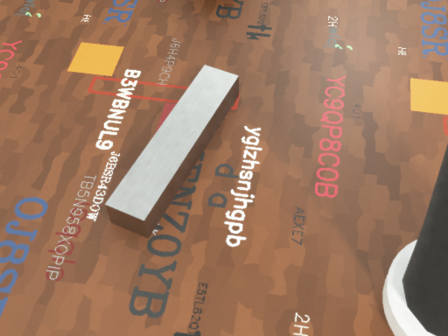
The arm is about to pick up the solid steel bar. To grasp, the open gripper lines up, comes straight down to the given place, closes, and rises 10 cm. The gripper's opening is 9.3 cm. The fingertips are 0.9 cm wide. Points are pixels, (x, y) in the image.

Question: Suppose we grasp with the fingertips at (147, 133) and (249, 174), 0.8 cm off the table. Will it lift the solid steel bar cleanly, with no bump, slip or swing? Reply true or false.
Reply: true
